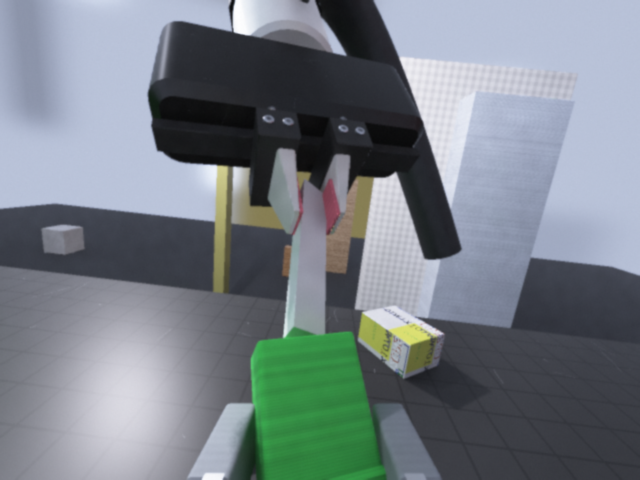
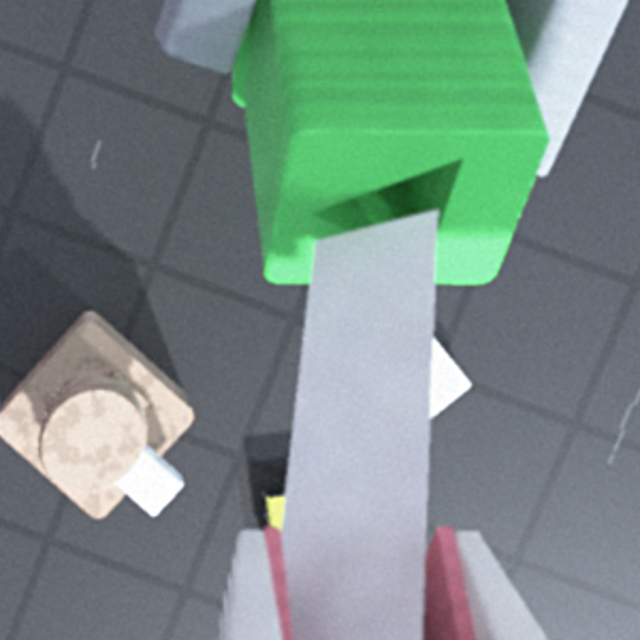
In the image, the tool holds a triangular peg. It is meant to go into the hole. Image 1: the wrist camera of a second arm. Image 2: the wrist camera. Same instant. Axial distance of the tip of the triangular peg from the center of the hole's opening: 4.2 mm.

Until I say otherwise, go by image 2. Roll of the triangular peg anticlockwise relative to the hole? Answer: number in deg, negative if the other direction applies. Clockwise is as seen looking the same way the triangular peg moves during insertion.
3
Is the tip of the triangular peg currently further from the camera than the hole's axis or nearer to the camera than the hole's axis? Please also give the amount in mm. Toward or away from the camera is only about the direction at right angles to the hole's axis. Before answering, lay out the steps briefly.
Image 2: tip at (388, 249), hole at (399, 213)
Image 1: tip at (300, 334), hole at (298, 346)
Let g be the gap along the axis, d the offset away from image 2's camera, and s the offset to the right in image 2
s ≈ -2.1 mm
In image 2 it looks 4.0 mm out along the axis: 0.75 g + 0.66 d + 0.01 s = 4.0
In image 1 it looks 3.7 mm out along the axis: 0.98 g - 0.16 d + 0.1 s = 3.7
Solving: g = 4.2 mm, d = 1.3 mm
Final answer: Further, 1.3 mm
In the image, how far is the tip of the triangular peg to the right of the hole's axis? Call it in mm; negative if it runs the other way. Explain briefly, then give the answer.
Tip at (388, 249), hole at (399, 213)
Gap along the axis ≈ 4.2 mm
Pushed straight in, it lands at (383, 224)
Its miss has a component of 17.7 px to the left
Scale that way ≈ 8.45 px/mm
Offset = 17.7 / 8.45 = 2.1 mm
Final answer: -2.1
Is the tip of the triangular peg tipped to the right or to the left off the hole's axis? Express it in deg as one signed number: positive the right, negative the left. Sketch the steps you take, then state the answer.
Tip at (388, 249)
50 mm back along its center line: (363, 626)
If it were straight, that would be at (467, 635)
The difference has a component of 99.5 px to the left
At about 10.53 px/mm, that's 99.5 / 10.53 = 9.4 mm
Its back end leans asin(9.4 / 50) = 11° that way, so its tip points to the right
Final answer: 11
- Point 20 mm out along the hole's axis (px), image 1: (291, 290)
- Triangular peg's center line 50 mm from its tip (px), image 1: (307, 221)
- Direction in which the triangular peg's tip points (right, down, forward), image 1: [-0.03, 0.83, -0.55]
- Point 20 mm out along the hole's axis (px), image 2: (427, 344)
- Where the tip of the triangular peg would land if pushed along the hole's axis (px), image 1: (302, 346)
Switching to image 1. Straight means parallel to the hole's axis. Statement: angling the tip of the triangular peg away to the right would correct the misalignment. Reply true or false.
true
